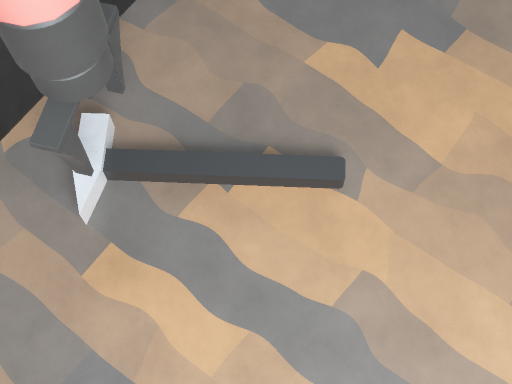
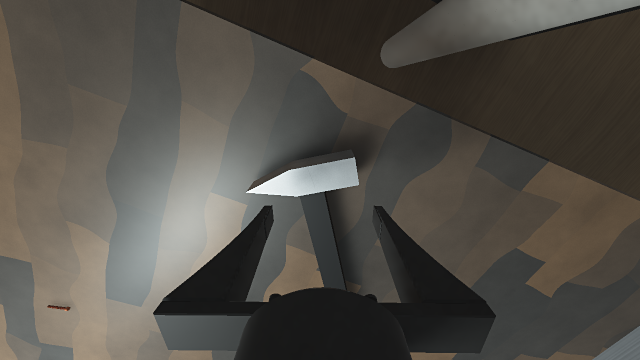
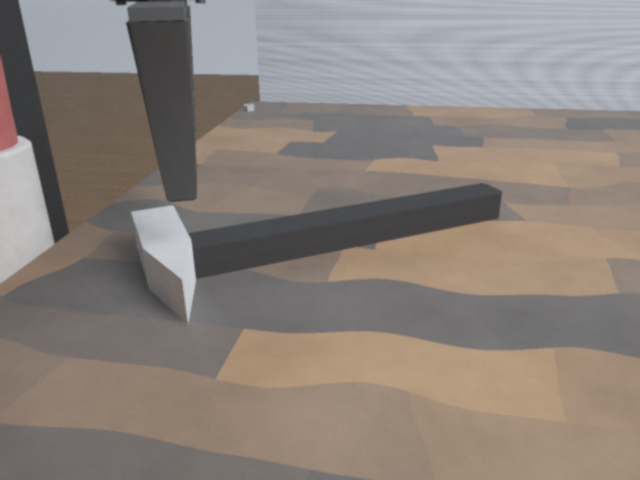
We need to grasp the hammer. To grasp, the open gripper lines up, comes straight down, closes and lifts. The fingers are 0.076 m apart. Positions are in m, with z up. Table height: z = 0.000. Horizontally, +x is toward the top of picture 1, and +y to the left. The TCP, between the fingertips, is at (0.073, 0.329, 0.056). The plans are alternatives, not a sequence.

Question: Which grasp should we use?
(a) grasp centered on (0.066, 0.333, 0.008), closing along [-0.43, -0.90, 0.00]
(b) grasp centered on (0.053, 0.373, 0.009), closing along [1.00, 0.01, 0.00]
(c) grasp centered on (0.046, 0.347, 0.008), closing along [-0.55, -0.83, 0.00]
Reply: (c)

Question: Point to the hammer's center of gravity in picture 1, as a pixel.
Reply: (109, 160)

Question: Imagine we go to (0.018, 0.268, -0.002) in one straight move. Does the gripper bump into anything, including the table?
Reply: Yes.

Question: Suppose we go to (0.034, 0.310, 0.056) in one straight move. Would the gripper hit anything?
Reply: No.

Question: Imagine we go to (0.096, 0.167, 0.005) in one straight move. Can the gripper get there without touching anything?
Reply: No.
